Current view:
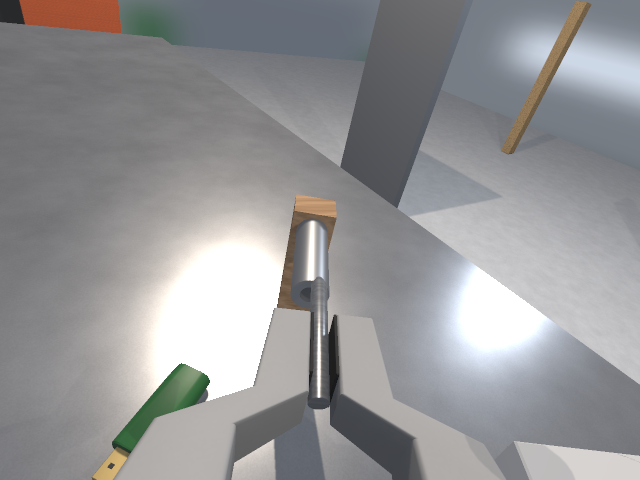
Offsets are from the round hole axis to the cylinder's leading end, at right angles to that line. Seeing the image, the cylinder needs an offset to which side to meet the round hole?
The left

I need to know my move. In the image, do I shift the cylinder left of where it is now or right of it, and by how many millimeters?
Left of it, 2.9 mm

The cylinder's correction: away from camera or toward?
Away from the camera.
